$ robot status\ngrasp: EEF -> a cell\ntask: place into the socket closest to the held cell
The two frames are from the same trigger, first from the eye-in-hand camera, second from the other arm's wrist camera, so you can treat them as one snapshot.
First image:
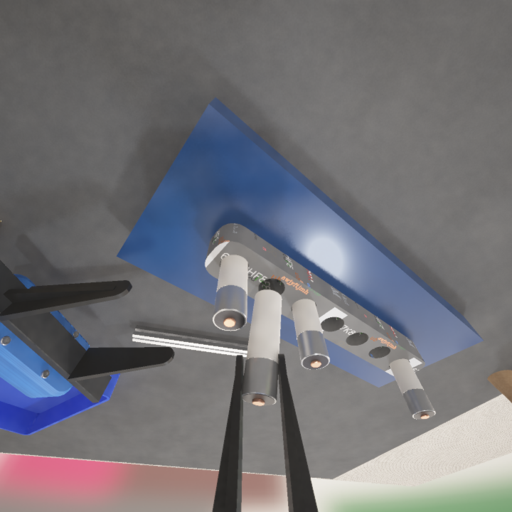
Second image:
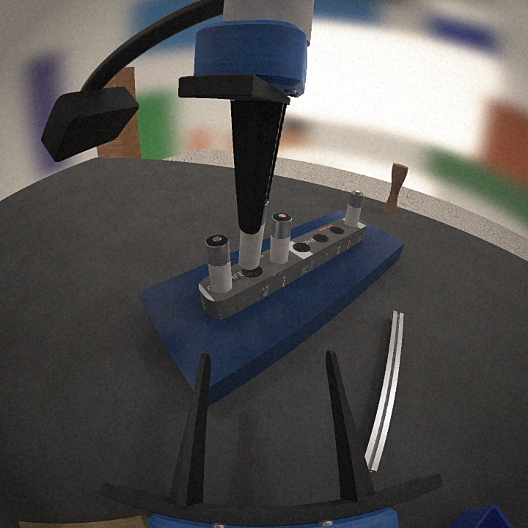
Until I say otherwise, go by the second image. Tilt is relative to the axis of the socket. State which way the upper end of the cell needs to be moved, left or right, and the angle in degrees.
Left, 5 degrees
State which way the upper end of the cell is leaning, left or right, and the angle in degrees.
Right, 5 degrees
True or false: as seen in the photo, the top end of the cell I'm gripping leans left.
False
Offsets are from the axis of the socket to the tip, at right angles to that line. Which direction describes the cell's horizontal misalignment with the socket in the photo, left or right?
Left
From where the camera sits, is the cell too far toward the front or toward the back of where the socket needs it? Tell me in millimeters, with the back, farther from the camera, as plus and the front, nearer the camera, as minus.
-1.8 mm
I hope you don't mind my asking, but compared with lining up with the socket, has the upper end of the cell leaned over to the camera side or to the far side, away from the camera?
Camera side
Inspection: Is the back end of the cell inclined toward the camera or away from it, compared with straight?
The back end is inclined 9° toward the camera.
